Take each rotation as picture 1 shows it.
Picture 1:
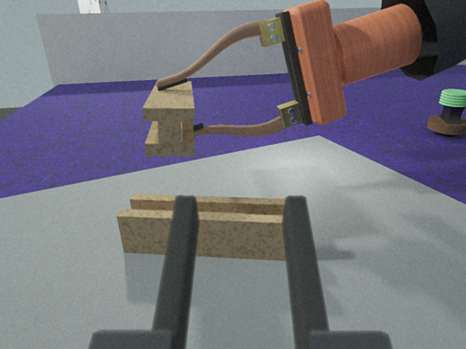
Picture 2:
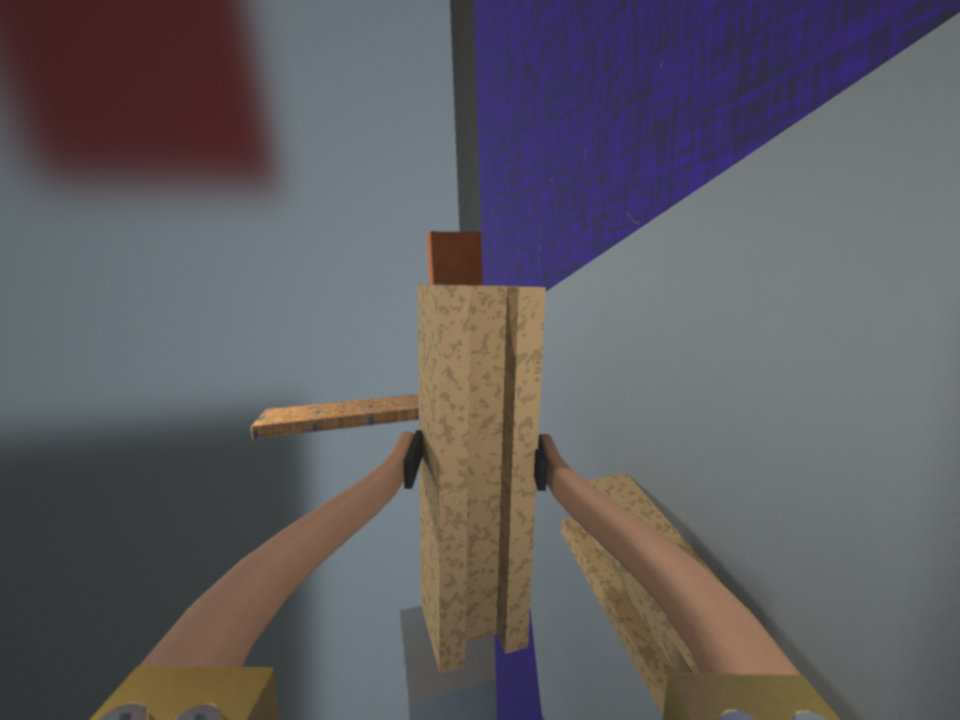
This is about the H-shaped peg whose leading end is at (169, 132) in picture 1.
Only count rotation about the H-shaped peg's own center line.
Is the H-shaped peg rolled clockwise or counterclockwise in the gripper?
Clockwise
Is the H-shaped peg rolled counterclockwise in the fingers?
No
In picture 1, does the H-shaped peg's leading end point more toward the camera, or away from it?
Toward
